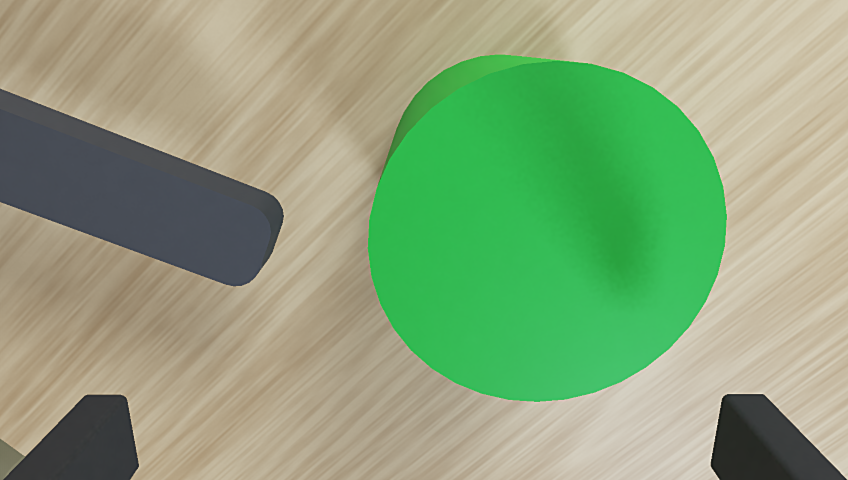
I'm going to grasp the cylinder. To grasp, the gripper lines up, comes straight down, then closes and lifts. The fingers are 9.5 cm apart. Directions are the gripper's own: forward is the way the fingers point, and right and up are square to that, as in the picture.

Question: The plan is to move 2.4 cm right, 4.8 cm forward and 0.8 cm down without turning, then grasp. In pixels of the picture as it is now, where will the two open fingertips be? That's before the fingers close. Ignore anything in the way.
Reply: (329, 338) and (719, 337)

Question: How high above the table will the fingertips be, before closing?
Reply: 5.3 cm

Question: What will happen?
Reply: A finger catches its edge, and pushes it aside.
